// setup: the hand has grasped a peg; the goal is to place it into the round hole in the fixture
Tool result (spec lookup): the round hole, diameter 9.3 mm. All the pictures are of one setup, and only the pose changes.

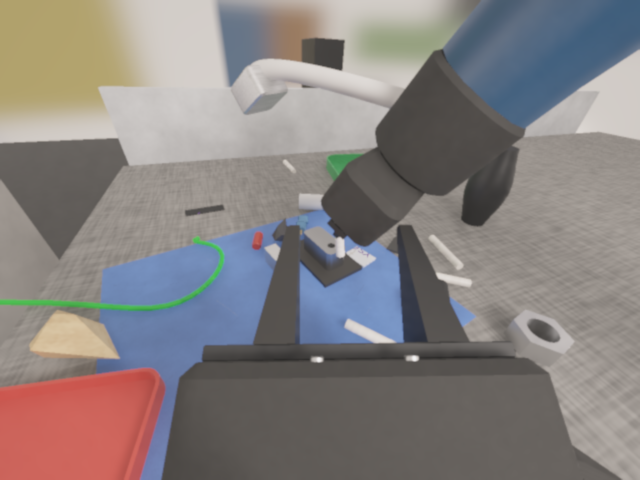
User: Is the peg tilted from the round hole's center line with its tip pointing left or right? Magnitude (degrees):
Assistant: 7.7 degrees right
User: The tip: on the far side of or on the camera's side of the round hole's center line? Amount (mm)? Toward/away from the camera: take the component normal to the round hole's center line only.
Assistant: 17.1 mm to the camera's side
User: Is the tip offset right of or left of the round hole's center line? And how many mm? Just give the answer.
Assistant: 11.0 mm right
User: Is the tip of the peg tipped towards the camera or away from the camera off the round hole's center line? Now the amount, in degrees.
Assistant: 6.6 degrees towards
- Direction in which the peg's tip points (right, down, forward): [0.08, 0.88, 0.47]

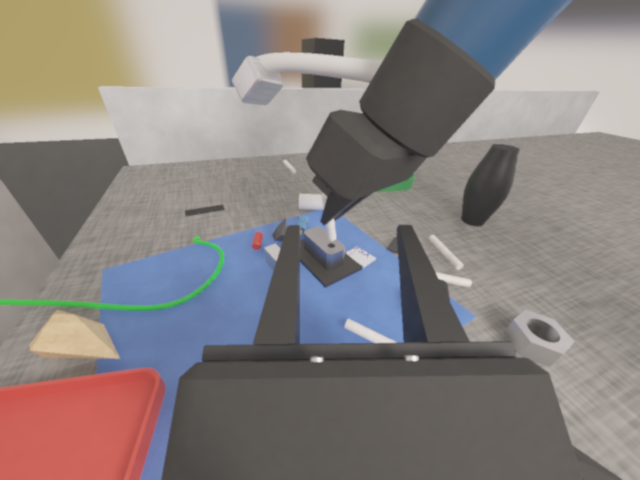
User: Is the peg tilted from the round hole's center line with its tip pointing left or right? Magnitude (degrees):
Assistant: 8.2 degrees right
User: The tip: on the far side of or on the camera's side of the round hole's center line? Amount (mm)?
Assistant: 1.7 mm to the camera's side
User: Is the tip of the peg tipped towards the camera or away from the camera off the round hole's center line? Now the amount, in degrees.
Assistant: 15.3 degrees away
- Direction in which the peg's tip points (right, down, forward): [0.13, 0.64, 0.76]

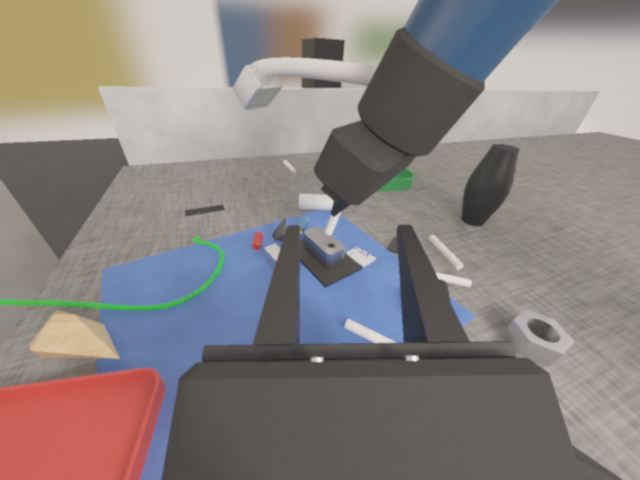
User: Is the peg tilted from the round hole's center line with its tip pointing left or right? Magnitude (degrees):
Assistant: 16.2 degrees left
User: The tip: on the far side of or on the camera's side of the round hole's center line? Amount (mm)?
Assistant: 13.0 mm to the far side
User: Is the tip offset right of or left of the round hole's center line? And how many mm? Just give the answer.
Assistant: 4.9 mm left
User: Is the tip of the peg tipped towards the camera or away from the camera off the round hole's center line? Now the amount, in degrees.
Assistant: 4.3 degrees towards
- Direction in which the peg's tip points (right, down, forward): [-0.32, 0.80, 0.51]

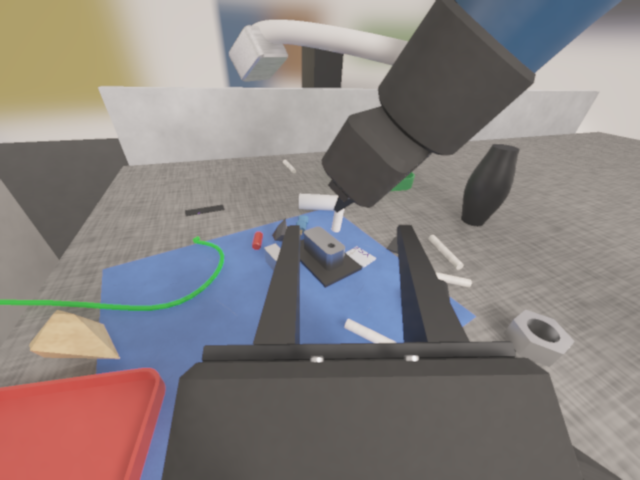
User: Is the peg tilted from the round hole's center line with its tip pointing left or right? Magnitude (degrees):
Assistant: 4.5 degrees left
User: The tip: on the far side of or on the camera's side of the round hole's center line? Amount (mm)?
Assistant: 3.4 mm to the camera's side
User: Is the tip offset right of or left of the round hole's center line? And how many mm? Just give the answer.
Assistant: 3.3 mm right
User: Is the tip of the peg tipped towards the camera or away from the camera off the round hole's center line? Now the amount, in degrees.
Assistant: 3.2 degrees away
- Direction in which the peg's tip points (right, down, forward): [-0.11, 0.77, 0.63]

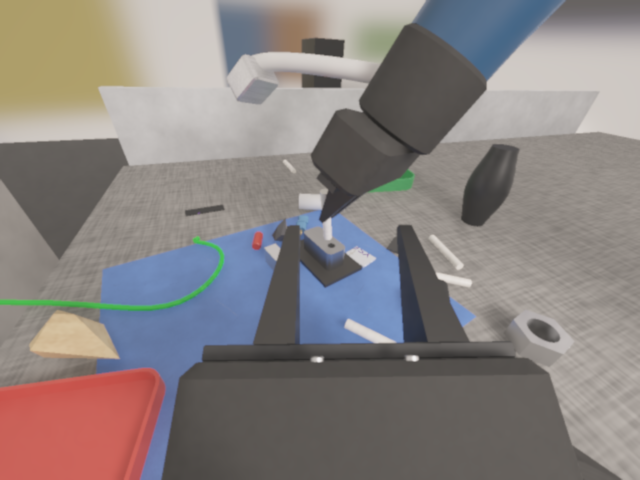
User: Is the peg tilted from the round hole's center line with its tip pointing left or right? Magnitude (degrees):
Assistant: 5.6 degrees right
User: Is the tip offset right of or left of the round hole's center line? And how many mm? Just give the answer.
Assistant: 4.7 mm left
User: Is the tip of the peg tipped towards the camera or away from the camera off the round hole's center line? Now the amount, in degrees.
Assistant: 10.5 degrees away
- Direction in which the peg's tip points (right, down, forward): [0.07, 0.70, 0.71]

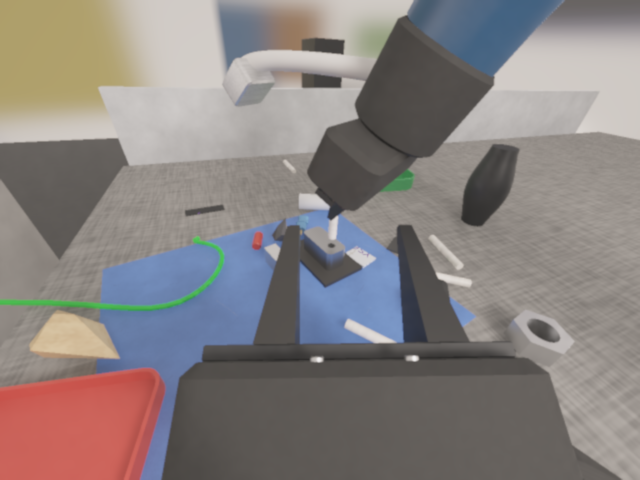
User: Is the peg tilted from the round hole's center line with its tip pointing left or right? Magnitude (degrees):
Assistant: 0.0 degrees
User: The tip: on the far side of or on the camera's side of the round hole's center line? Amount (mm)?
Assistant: 0.0 mm
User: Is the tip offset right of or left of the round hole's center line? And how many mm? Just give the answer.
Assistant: 0.0 mm
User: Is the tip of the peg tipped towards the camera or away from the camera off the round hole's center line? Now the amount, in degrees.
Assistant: 0.0 degrees
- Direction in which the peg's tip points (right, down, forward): [-0.04, 0.81, 0.58]

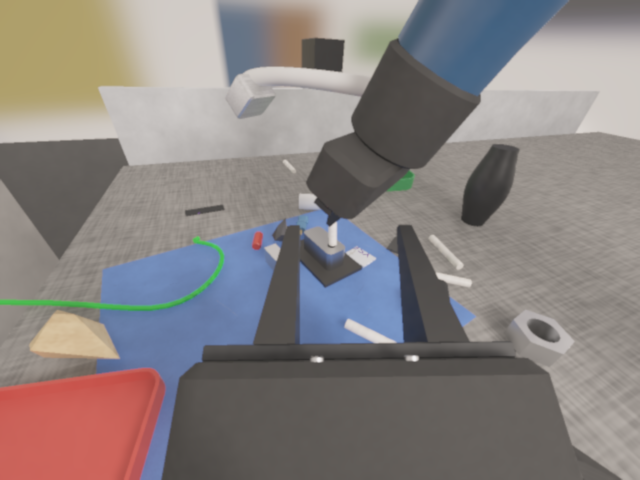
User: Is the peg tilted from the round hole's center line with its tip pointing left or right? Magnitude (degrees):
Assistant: 4.9 degrees right
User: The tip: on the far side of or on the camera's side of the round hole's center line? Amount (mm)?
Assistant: 1.9 mm to the far side
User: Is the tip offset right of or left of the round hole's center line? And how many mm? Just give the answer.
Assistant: 1.5 mm right
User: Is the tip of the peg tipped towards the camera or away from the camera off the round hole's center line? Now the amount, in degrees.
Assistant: 7.1 degrees towards
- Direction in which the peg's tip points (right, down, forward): [0.03, 0.88, 0.47]
